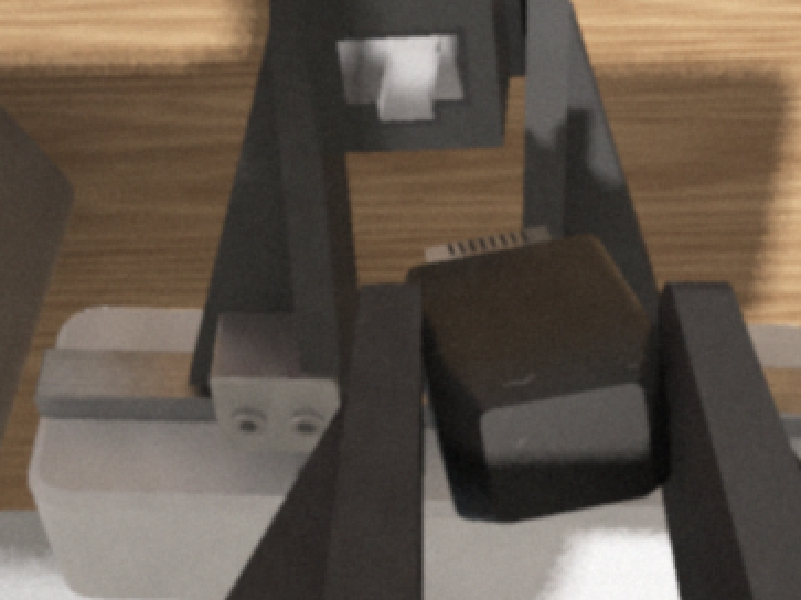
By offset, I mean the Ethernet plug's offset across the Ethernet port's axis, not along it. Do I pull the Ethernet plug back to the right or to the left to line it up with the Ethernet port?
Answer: left
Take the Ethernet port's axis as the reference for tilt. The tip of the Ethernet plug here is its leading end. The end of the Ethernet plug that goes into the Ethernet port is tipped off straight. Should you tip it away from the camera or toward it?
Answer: toward
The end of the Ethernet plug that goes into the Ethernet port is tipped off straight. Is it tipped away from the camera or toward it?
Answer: away
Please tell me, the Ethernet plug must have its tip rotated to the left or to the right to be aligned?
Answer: To the right.
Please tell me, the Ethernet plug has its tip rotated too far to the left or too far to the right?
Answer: Too far to the left.
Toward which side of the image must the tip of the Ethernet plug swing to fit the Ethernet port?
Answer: Right
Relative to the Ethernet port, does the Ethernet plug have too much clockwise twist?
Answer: No.
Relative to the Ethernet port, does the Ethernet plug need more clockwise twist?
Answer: Yes.
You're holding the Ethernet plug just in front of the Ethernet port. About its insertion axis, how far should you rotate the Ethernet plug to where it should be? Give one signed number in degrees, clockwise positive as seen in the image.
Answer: +4°
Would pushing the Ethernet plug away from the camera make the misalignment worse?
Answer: Yes
